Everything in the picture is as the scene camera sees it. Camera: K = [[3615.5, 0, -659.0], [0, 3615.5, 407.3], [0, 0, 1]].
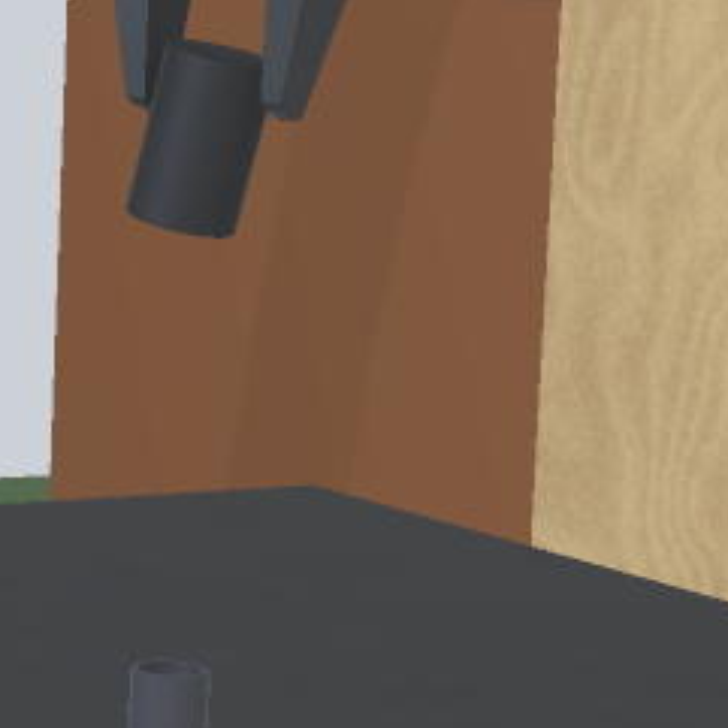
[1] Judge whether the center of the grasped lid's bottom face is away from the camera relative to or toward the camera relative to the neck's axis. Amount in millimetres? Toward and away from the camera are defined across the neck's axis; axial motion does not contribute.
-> Can't tell exactly from this view: somewhere between 5 mm toward and 6 mm away. A closer look or another angle would help.

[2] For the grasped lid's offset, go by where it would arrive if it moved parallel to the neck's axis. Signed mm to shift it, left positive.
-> -1 mm

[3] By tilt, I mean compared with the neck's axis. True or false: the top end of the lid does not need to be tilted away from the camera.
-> False

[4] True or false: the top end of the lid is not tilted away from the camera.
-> True
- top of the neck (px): (170, 668)
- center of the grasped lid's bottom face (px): (180, 221)
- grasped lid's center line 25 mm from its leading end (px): (217, 74)
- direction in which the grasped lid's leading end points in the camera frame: [-0.18, 0.94, 0.29]
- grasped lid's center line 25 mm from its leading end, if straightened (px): (186, 69)
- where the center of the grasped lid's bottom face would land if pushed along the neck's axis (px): (161, 669)
